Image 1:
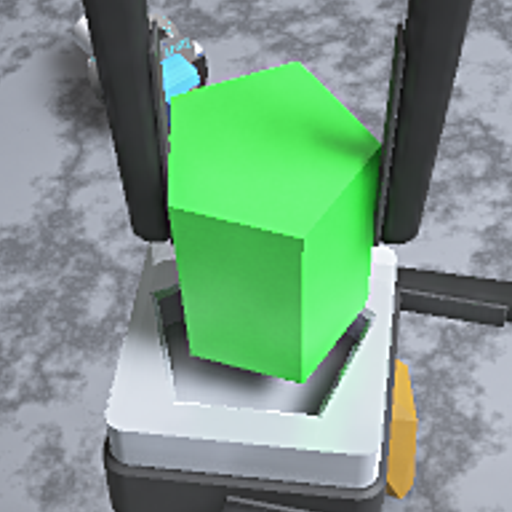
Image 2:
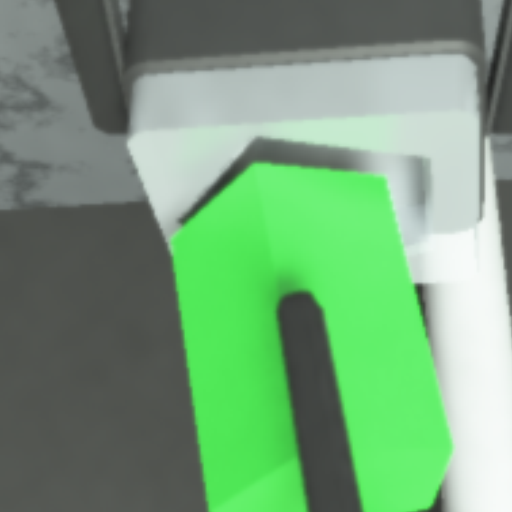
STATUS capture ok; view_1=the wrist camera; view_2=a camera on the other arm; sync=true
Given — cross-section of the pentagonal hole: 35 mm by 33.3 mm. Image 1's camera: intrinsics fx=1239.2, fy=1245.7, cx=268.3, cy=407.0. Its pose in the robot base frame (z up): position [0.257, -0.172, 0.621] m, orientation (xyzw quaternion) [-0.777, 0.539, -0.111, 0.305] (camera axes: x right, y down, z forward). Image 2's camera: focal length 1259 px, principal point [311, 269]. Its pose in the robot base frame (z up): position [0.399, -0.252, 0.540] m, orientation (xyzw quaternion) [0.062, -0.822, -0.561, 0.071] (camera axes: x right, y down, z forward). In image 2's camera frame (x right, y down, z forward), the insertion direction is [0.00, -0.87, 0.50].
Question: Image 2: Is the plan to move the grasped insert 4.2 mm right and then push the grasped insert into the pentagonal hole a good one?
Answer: No. Swing the grasped insert's rear end 10 degrees left, pivoting on its leading end. Turn it 10 degrees counterclockwise, as seen from its rear end. Then make that move, and slide it straight in.
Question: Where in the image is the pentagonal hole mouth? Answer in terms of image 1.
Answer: [258, 332]
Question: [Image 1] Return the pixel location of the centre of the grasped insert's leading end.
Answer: [270, 303]
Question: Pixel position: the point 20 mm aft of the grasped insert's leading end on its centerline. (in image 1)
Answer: [267, 229]
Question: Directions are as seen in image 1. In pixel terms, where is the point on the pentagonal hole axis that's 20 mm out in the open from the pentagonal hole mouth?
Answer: [258, 242]
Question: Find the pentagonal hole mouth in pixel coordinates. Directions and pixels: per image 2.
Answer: [316, 213]
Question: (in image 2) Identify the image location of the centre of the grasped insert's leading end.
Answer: [286, 225]
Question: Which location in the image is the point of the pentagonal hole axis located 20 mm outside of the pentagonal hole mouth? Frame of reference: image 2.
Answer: [316, 344]
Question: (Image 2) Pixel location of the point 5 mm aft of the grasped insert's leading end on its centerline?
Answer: [292, 256]
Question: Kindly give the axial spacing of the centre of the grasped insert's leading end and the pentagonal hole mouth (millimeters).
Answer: 2.6
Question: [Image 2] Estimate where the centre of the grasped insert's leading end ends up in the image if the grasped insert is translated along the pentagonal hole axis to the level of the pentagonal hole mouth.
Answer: [286, 209]
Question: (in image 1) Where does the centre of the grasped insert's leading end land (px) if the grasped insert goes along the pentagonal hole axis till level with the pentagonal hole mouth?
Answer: [270, 314]
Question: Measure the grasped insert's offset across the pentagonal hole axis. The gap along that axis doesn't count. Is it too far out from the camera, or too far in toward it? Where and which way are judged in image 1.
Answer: Too far out from the camera, 3.8 mm.
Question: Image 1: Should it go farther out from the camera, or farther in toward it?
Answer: Farther in toward the camera, 3.8 mm.
